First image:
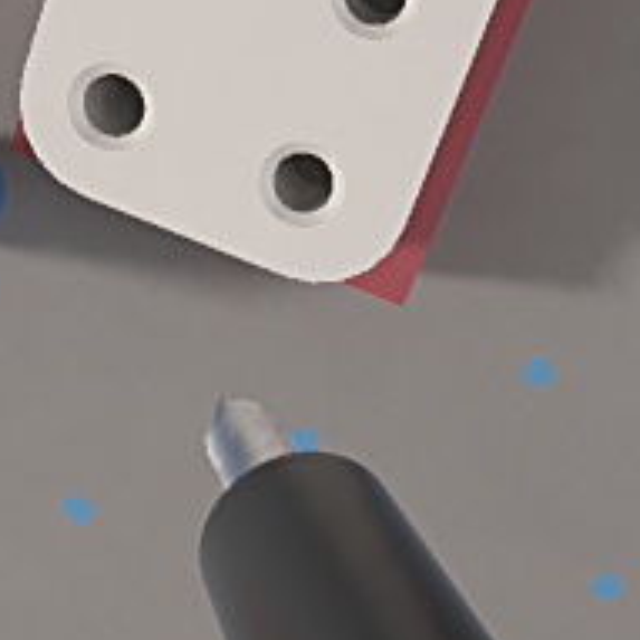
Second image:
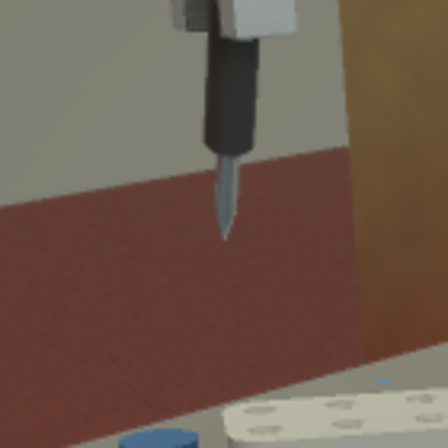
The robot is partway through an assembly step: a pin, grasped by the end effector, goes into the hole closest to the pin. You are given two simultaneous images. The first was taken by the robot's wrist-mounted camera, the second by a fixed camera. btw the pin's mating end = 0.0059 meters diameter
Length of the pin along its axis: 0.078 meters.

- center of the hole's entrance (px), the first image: [301, 184]
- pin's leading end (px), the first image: [225, 400]
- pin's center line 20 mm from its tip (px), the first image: [275, 495]
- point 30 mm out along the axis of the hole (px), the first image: [262, 244]
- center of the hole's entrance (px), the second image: [266, 429]
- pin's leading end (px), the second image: [224, 239]
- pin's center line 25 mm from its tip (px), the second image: [228, 154]
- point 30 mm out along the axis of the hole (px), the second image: [257, 323]
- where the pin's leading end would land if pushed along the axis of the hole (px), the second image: [241, 434]
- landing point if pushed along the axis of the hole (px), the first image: [305, 248]
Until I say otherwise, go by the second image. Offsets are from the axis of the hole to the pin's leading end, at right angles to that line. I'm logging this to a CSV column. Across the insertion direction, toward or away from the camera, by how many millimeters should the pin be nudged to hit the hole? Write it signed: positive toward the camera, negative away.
-3.2
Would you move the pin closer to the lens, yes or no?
No
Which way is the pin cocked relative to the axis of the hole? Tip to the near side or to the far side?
far side
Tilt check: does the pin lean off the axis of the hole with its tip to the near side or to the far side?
far side
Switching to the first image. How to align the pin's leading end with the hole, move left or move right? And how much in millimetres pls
left, 0.1 mm
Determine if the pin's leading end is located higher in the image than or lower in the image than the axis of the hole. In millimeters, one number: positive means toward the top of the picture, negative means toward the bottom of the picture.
-7.5
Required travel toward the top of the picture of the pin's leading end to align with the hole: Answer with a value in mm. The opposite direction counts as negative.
7.5
